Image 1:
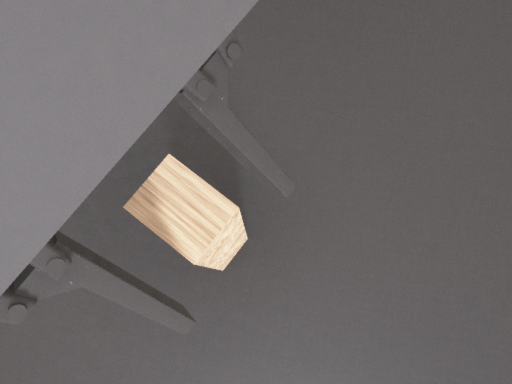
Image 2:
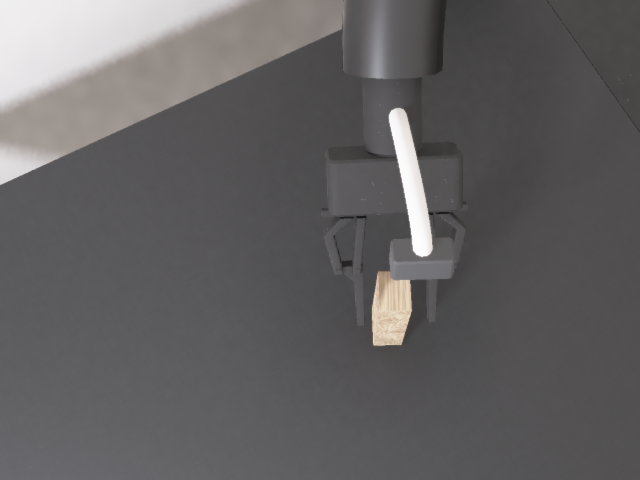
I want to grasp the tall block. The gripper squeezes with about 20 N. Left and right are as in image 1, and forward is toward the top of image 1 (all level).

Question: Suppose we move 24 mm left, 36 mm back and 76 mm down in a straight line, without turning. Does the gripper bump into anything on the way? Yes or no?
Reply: Yes
